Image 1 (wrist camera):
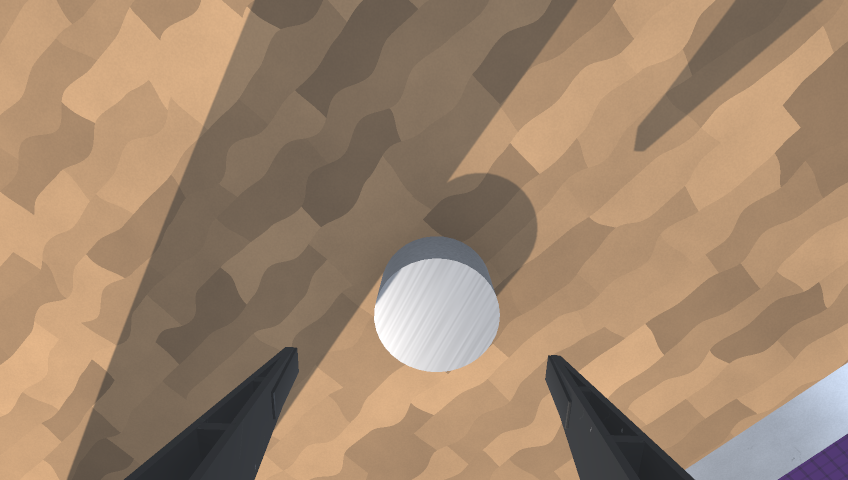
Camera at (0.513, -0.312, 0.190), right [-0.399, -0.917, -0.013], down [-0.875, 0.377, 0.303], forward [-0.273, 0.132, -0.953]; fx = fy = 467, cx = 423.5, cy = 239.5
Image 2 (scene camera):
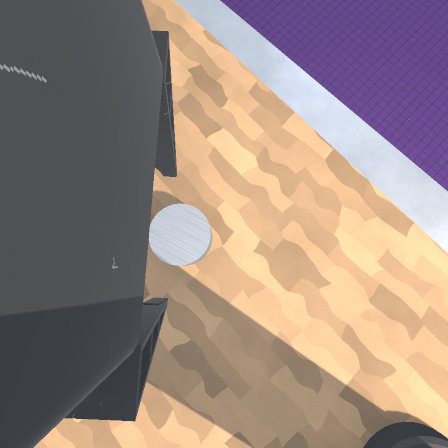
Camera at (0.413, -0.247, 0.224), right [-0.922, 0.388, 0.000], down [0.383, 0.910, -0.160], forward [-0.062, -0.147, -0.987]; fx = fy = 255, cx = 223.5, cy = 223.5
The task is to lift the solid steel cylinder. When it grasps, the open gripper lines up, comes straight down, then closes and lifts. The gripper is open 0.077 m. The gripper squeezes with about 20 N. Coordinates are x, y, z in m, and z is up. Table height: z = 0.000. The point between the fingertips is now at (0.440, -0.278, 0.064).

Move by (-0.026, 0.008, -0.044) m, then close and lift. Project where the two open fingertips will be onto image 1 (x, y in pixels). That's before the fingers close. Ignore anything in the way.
(339, 357) and (524, 363)

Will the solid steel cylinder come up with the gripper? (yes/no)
no

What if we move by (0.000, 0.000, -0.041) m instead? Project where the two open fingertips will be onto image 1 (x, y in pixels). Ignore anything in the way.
(326, 303) and (521, 309)

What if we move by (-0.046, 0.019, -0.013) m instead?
(320, 460) and (529, 467)
